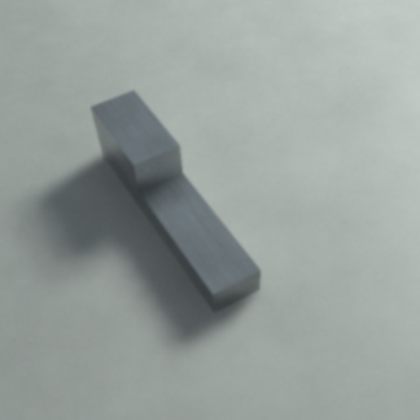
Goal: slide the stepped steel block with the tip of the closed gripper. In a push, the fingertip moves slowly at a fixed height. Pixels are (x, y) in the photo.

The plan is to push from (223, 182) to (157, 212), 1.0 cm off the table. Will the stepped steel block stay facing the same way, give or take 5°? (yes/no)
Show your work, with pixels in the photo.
In the photo, it goes mostly left.
The center of mass is at (161, 184). Projected to the push's height, it's at (161, 190).
The push's line passes below the center of mass.
Pushing left, below the center of mass, turns it clockwise.
Answer: no
